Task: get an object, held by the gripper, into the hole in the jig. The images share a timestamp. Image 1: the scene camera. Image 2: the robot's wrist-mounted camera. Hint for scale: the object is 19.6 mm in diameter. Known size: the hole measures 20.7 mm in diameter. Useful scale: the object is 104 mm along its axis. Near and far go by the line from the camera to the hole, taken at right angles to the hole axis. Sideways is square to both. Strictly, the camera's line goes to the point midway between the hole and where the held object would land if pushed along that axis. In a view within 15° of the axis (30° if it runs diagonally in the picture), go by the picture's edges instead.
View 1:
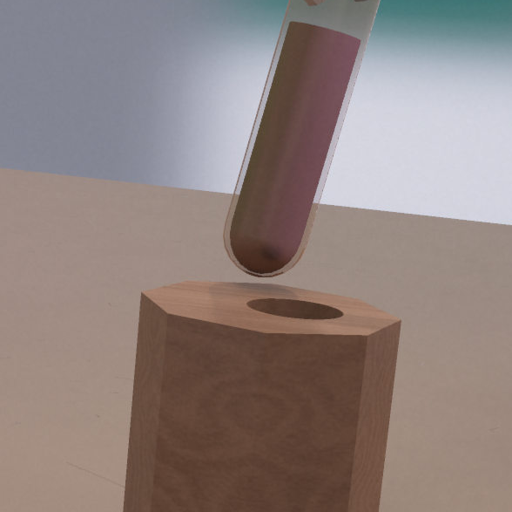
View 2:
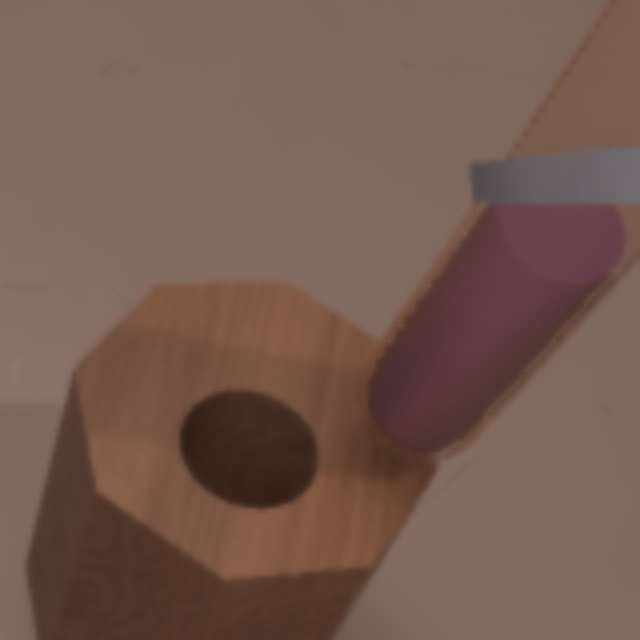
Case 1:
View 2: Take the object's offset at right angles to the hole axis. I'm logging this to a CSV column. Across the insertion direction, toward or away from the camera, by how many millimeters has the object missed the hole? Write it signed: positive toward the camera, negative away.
-14.5
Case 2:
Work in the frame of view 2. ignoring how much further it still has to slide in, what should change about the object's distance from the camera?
make it closer
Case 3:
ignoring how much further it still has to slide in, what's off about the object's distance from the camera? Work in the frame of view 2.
it's too far
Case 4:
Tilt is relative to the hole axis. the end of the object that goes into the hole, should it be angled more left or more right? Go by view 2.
right
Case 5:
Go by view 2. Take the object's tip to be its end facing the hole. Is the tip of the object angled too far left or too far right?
Too far left
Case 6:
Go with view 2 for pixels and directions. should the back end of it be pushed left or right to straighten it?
left
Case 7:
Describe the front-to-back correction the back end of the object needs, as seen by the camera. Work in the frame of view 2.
Leaning away from the camera
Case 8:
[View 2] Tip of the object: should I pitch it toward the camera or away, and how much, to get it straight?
Toward, 10°
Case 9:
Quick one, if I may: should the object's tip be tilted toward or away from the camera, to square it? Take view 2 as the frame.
Toward
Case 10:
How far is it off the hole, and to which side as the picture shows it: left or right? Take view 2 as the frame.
18.5 mm to the right
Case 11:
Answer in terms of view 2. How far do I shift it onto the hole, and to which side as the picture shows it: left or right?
18.5 mm to the left
